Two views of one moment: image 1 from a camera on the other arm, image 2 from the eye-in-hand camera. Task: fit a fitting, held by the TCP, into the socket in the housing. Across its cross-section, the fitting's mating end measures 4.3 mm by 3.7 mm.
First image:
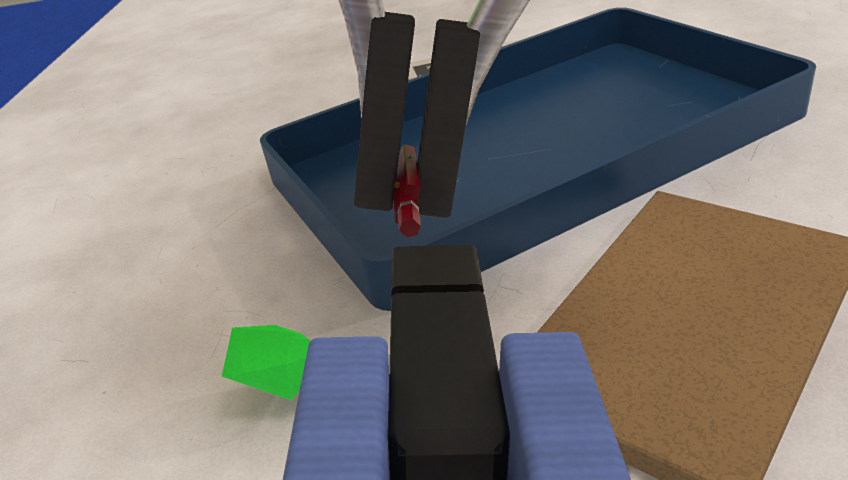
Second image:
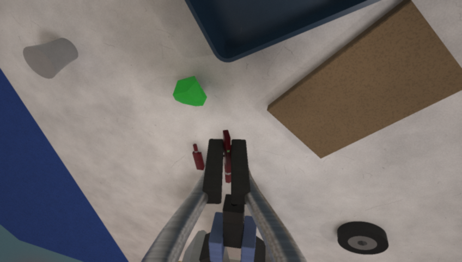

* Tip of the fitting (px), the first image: (409, 228)
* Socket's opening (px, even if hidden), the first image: (434, 282)
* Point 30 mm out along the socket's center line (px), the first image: (428, 201)
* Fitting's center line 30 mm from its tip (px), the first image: (404, 169)
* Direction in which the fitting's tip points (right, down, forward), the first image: [0.05, 0.46, -0.89]
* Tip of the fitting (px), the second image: (228, 180)
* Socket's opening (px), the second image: (234, 203)
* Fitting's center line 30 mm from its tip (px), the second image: (226, 140)
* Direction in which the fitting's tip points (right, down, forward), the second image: [0.02, 0.85, 0.53]
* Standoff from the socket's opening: 19 mm
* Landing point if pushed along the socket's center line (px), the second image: (228, 202)
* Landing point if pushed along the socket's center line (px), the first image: (410, 284)
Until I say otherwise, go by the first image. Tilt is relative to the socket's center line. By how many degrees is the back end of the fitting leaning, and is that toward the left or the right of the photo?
2°, toward the left.
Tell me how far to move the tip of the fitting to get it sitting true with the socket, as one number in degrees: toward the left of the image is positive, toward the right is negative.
2°
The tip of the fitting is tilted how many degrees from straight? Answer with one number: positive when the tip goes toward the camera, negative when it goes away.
+2°
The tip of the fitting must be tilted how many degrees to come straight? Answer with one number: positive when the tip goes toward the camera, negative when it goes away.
-2°
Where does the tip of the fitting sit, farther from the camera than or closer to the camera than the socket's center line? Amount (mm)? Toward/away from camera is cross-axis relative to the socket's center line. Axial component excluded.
0 mm
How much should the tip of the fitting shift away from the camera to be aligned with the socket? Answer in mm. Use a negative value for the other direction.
0
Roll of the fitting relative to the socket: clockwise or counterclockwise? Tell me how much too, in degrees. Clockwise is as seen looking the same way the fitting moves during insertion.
Counterclockwise, 18°
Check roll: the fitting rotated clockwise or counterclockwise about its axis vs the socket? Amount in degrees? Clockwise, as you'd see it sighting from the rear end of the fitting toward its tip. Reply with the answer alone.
Counterclockwise, 18°
